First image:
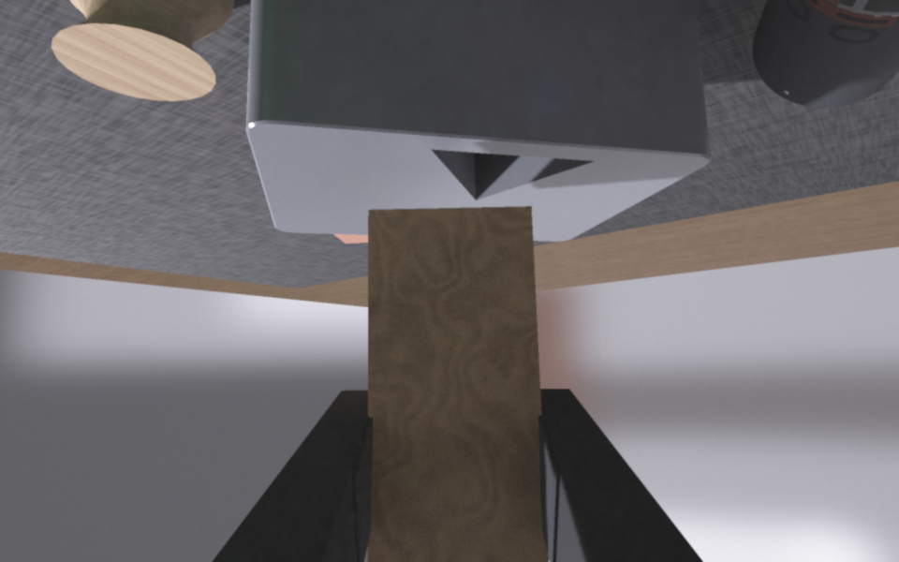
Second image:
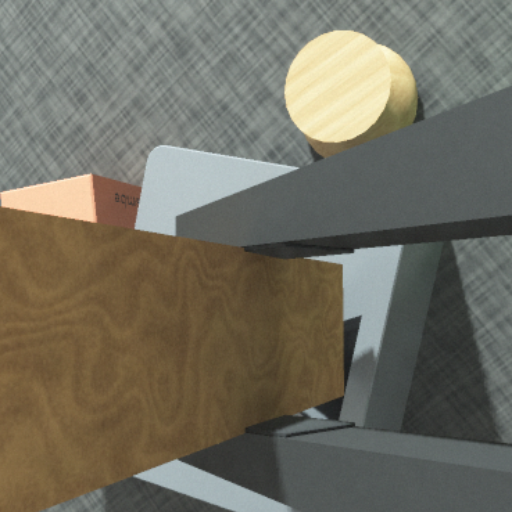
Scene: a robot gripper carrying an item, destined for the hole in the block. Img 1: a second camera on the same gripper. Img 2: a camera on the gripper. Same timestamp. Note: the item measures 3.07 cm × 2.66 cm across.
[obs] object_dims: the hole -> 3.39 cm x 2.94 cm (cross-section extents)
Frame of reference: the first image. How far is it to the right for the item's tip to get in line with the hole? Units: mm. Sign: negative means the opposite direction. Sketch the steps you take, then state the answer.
Tip at (450, 220), hole at (500, 172)
Gap along the axis ≈ 11.0 mm
Pushed straight in, it lands at (449, 168)
Its miss has a component of 51.2 px to the left
Scale that way ≈ 4.78 px/mm
Offset = 51.2 / 4.78 = 10.7 mm
Final answer: 10.7
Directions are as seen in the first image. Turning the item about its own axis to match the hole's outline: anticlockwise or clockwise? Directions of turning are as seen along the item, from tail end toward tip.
Clockwise
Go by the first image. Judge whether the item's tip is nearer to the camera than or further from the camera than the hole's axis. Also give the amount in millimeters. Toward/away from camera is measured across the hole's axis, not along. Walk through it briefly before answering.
The first image: tip at (450, 220), hole at (500, 172)
The second image: tip at (307, 330), hole at (311, 371)
Let g be the gap along the axis, d the offset away from the first image's camera, and s the offset to the right in the first image
s ≈ -10.7 mm
In the first image it looks 9.0 mm out along the axis: 0.94 g + 0.34 d + 0.02 s = 9.0
In the second image it looks -1.6 mm out along the axis: 0.33 g + 0.92 d + 0.19 s = -1.6
Solving: g = 11.1 mm, d = -3.5 mm
Final answer: Nearer, 3.5 mm
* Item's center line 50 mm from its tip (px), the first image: (456, 477)
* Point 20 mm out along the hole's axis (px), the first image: (504, 265)
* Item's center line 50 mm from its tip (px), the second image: (214, 338)
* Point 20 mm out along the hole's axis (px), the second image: (282, 378)
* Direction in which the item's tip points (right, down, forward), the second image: [0.37, -0.03, 0.93]
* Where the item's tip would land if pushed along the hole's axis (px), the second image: (322, 328)
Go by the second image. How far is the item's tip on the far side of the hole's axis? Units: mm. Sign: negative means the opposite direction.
-4.8
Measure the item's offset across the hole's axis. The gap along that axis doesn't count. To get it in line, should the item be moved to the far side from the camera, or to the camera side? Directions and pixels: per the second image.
To the far side from the camera, 4.8 mm.
